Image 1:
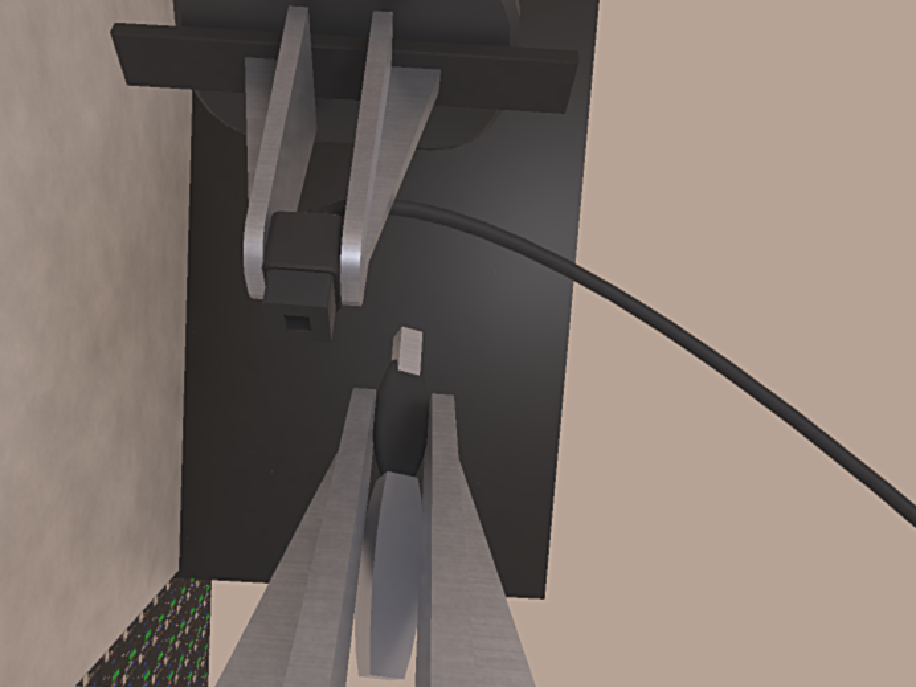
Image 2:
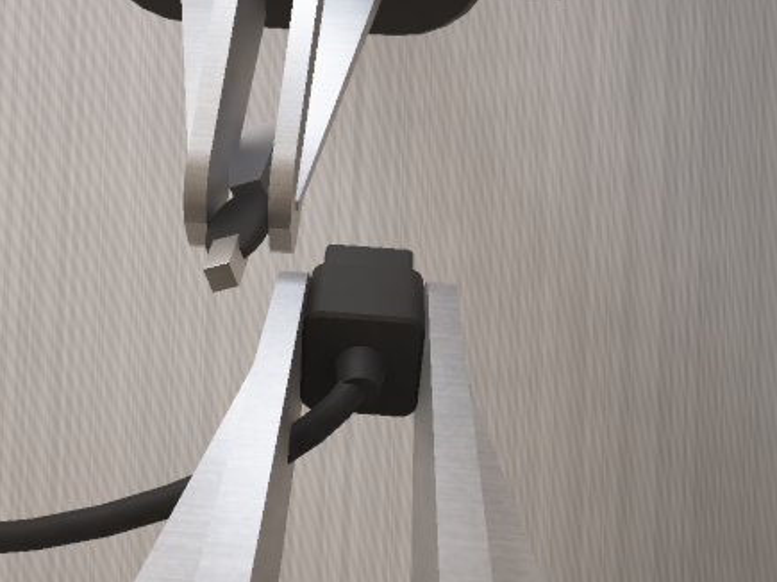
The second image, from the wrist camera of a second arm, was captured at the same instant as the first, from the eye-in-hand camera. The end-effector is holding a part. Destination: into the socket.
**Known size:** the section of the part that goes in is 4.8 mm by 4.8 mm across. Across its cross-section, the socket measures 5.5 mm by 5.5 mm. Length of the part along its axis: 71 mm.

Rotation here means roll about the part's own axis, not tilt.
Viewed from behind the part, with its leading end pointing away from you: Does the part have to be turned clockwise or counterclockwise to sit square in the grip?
counterclockwise

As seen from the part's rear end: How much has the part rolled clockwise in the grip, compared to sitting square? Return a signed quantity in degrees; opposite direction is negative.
20
